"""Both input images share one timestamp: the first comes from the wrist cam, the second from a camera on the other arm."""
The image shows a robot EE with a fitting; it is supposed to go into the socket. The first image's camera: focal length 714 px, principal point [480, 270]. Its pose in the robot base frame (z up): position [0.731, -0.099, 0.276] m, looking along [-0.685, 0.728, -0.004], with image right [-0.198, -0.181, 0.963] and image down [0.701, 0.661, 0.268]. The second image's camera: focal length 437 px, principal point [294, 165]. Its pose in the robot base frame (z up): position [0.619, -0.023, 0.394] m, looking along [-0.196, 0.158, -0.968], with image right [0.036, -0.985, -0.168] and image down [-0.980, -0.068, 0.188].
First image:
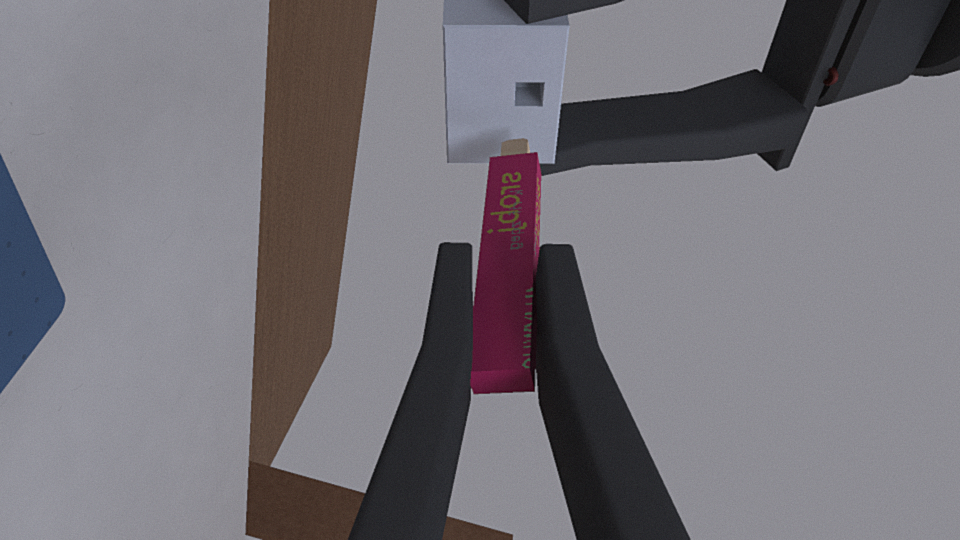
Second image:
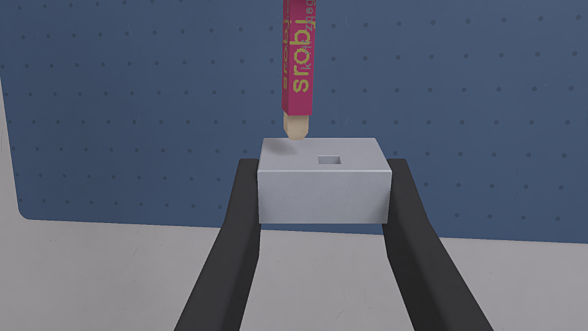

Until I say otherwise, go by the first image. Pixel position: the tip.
[517, 144]
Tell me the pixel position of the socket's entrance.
[529, 94]
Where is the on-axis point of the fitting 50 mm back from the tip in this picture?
[505, 319]
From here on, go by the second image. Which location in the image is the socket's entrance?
[329, 159]
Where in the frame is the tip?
[295, 138]
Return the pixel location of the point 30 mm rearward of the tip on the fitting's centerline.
[298, 24]
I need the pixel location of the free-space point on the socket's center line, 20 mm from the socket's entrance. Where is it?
[331, 88]
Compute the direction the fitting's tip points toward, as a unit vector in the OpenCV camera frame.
[-0.02, 0.95, 0.31]
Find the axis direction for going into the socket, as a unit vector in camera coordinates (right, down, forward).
[0.00, 0.92, 0.40]
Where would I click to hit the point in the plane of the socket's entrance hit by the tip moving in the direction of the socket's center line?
[295, 156]
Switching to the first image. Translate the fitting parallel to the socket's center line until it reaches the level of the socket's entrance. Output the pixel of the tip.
[516, 130]
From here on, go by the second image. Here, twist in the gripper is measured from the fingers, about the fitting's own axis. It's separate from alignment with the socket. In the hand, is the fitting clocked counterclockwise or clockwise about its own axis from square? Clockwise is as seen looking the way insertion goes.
counterclockwise
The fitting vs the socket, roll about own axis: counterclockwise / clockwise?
counterclockwise
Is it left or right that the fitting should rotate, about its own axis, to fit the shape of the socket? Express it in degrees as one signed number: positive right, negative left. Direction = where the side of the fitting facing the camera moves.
-12
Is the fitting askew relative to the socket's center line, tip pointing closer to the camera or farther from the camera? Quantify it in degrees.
closer, 5°
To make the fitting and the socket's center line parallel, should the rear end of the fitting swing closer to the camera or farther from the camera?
closer
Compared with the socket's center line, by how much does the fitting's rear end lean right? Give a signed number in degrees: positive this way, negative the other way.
1
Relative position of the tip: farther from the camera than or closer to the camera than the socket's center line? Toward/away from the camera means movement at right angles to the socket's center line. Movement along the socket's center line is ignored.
farther
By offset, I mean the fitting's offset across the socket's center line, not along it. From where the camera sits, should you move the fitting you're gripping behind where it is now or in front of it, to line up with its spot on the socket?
In front
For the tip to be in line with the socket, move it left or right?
right
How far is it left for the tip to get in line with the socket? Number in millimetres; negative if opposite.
-9
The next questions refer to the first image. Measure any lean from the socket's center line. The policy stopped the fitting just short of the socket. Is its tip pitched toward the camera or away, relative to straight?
Its tip is pitched away from the camera.
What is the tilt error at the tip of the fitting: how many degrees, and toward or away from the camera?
2° away from the camera
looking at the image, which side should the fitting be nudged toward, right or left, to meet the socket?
right
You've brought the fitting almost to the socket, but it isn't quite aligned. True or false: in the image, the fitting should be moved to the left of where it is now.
False
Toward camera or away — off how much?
9 mm away from the camera.
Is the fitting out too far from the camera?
Yes
